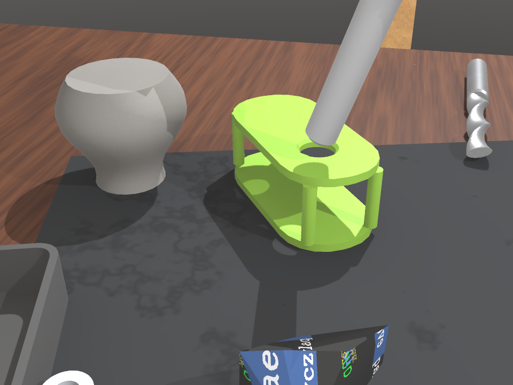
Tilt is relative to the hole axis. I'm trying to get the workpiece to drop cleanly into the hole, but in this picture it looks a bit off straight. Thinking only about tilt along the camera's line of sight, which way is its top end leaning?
Toward the camera
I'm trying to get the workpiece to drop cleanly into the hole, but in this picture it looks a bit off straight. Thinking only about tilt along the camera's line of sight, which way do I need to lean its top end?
Away from the camera
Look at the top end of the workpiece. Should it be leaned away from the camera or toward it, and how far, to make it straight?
Away from the camera, 8.5 degrees
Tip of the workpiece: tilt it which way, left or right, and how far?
17.8° to the right
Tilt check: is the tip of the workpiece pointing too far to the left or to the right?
left
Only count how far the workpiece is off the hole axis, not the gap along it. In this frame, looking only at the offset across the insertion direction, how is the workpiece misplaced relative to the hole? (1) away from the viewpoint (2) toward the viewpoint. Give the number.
2
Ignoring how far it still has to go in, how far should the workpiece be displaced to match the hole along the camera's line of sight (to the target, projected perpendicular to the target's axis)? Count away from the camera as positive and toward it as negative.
+9.5 mm
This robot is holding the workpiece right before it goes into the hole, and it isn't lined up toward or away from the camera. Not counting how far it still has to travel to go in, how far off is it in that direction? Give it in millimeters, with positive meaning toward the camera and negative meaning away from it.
+9.5 mm
